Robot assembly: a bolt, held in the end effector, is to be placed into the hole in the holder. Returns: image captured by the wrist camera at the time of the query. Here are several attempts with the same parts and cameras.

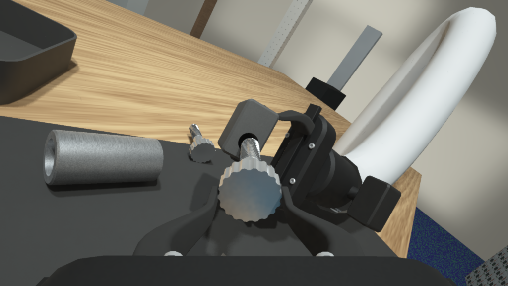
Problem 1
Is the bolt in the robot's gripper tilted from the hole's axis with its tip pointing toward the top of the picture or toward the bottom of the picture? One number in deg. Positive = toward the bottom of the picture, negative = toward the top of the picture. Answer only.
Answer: -18
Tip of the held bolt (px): (250, 146)
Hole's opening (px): (248, 143)
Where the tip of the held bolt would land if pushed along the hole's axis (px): (249, 145)

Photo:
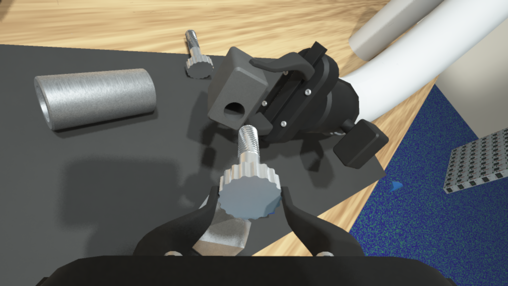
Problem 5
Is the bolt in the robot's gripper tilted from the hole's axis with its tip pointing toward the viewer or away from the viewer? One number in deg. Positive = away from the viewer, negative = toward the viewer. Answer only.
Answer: 1
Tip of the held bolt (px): (247, 132)
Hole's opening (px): (234, 111)
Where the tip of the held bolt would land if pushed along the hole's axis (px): (245, 121)

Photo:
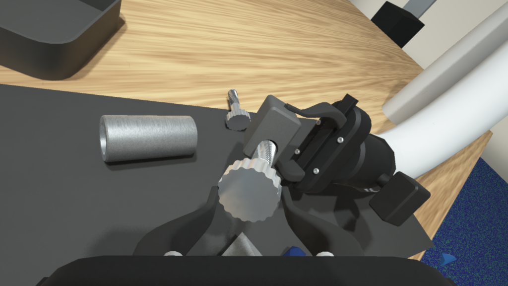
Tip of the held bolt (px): (267, 148)
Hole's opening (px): (268, 149)
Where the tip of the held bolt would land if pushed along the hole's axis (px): (266, 143)

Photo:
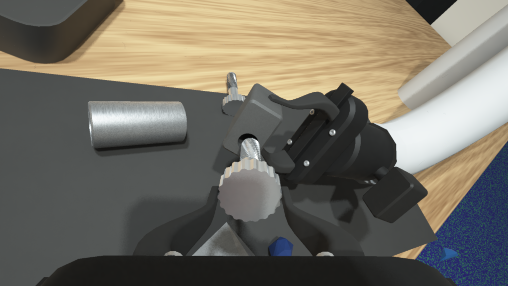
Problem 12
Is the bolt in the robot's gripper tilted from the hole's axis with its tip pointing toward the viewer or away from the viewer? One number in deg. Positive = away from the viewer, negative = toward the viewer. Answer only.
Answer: 3
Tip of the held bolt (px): (250, 146)
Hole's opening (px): (248, 142)
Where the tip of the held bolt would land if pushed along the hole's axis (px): (250, 144)

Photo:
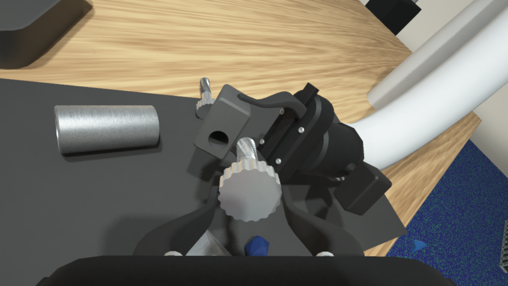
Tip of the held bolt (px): (245, 145)
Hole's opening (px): (218, 140)
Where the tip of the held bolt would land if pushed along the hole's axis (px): (246, 140)

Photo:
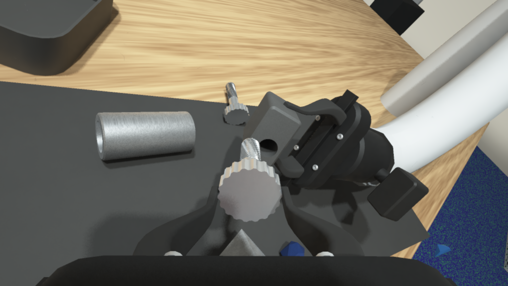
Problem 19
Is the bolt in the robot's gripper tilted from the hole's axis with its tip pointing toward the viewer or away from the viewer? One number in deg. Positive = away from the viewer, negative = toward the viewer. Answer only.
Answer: 0
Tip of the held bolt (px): (250, 146)
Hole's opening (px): (267, 148)
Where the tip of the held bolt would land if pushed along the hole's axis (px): (250, 142)
